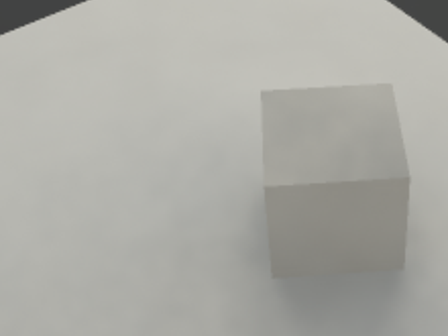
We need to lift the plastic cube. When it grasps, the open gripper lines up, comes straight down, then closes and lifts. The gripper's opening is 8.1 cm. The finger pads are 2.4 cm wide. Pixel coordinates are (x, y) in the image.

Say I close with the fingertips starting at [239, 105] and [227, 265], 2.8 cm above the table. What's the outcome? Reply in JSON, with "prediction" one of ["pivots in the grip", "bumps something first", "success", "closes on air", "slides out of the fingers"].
{"prediction": "slides out of the fingers"}
